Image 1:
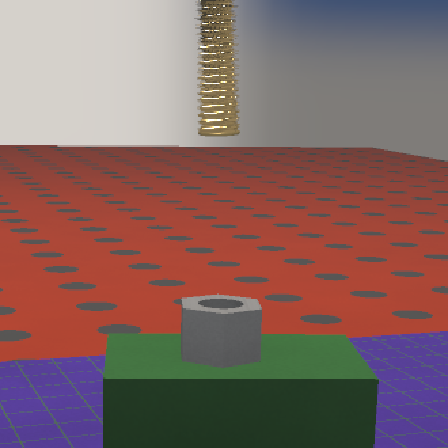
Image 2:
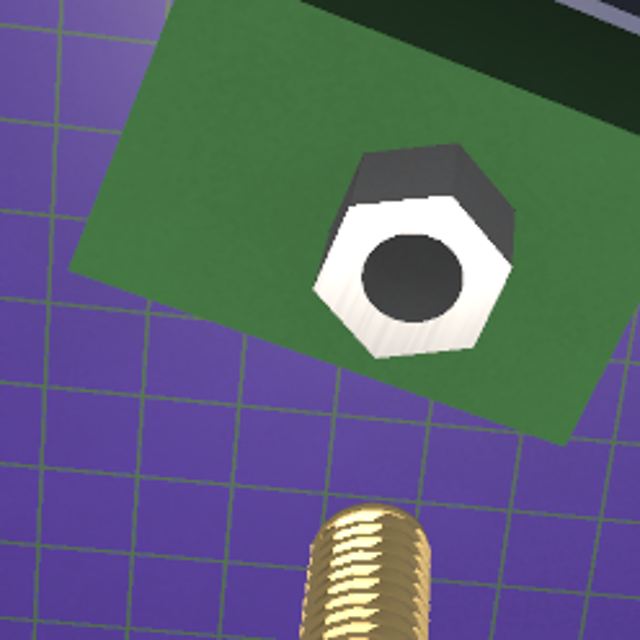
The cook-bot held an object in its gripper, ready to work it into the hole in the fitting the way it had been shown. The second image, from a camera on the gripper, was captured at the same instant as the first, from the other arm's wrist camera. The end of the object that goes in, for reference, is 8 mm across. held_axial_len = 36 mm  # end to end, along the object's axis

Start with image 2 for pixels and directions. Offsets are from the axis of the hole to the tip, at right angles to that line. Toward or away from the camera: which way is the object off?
Away from the camera

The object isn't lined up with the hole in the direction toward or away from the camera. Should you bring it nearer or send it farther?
Nearer

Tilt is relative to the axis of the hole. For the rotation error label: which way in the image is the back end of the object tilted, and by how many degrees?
Right, 3°

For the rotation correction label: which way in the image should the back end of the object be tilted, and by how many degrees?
Left, 3°

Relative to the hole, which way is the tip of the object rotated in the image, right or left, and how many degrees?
Left, 3 degrees
